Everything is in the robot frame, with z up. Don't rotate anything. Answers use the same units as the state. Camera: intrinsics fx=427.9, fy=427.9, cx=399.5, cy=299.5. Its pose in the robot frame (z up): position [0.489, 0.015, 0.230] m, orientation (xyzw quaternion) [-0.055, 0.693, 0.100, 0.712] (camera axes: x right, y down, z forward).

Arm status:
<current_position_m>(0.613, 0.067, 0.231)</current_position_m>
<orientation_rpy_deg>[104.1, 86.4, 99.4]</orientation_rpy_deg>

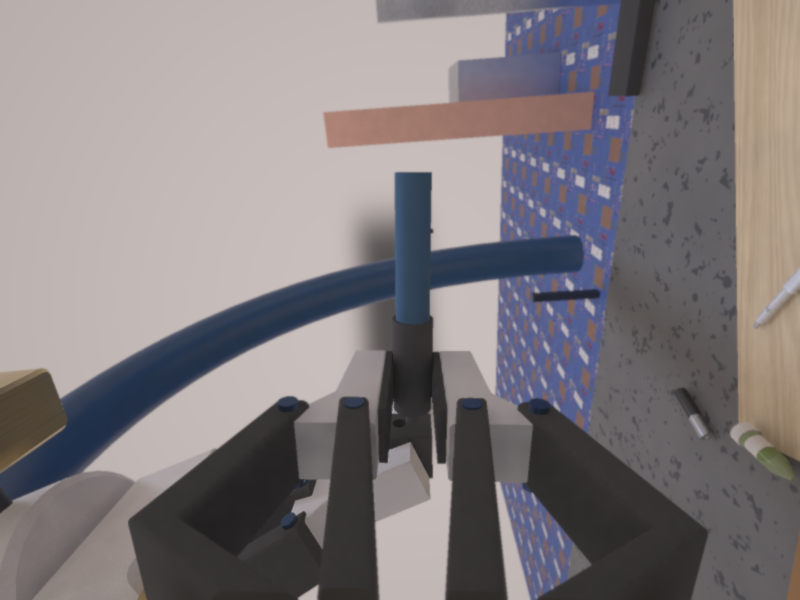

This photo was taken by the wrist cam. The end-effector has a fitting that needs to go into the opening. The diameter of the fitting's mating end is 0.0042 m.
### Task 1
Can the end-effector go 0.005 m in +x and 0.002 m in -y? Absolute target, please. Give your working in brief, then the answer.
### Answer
Now at (0.613, 0.067, 0.231)
Move by (0.005, -0.002, 0.000)
x: 0.613 + 0.005 = 0.618
y: 0.067 - 0.002 = 0.065
z: 0.231 + 0.000 = 0.231
=> (0.618, 0.065, 0.231)
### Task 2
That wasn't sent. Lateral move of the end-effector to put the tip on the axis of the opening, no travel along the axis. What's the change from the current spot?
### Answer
(0.007, -0.001, 0.004)
